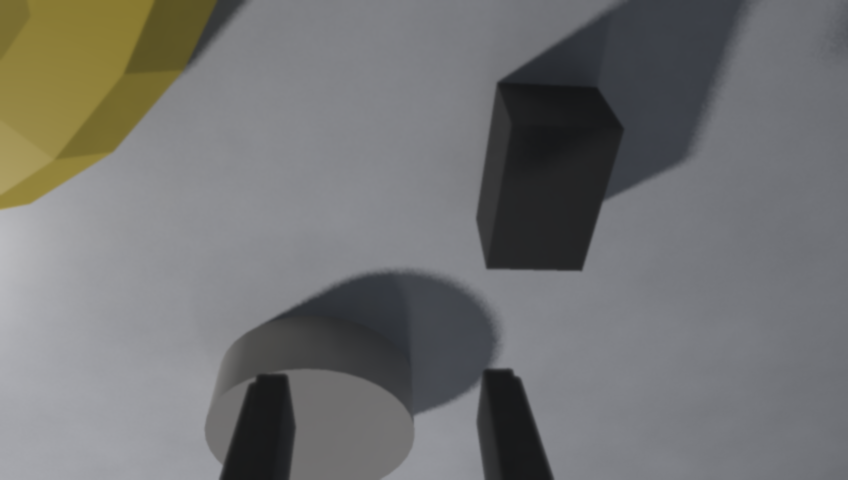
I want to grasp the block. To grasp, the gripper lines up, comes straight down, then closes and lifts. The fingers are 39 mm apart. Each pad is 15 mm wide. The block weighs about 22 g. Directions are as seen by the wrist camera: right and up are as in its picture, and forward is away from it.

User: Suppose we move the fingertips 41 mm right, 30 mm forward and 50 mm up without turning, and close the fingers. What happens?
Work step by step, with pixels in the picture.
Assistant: Open fingertips: [477, 174] and [627, 173]
Their height above the table: 10 mm
Way in: clear.
The fingers overlap it by 12 mm from their tips.
Width at the pads: 25 mm
Once gripped, the pads press on it head-on.
Weight: about 22 g
Center of mass: [540, 179], 1 mm horizontally from the middle of where it's gripped
The pads can hold that.
Answer: It's held firmly, and lifts cleanly.

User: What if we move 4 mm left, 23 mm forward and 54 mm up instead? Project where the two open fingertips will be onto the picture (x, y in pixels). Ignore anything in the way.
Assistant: [295, 157] and [454, 156]
